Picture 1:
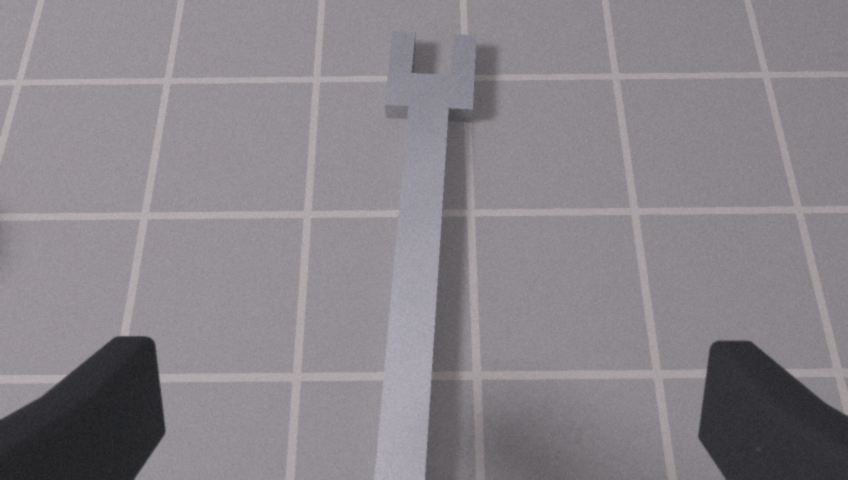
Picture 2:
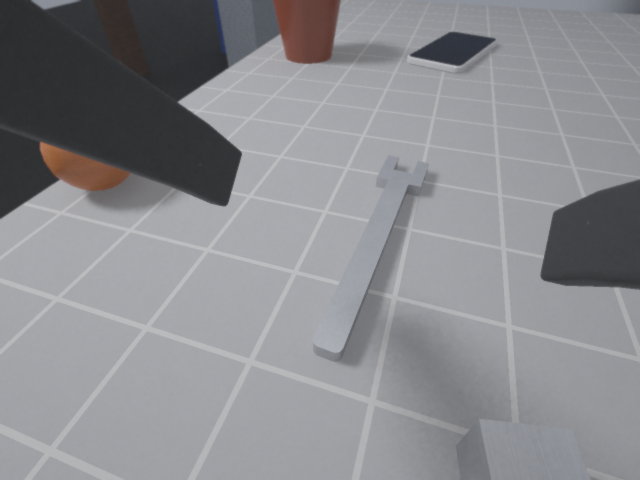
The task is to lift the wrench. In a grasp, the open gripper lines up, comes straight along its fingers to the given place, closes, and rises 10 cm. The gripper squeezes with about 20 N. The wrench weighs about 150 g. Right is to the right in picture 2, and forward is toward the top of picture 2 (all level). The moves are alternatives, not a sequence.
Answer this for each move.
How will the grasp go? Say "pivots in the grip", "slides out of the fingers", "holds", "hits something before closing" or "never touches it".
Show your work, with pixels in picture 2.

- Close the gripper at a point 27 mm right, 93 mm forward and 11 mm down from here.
Open fingertips: (311, 104) and (504, 131)
Their height above the table: 56 mm
Way in: clear.
Between the pads: nothing. They close 53 mm short of it.
Answer: never touches it

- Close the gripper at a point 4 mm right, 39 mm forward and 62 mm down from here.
Open fingertips: (272, 230) and (463, 277)
Their height above the table: 4 mm
Way in: a finger hits the table at (463, 300).
Answer: hits something before closing

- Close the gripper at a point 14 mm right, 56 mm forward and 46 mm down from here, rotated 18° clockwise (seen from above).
Open fingertips: (304, 175) and (476, 250)
Their height above the table: 21 mm
Way in: clear.
Between the pads: nothing. They close 7 mm short of it.
Answer: never touches it
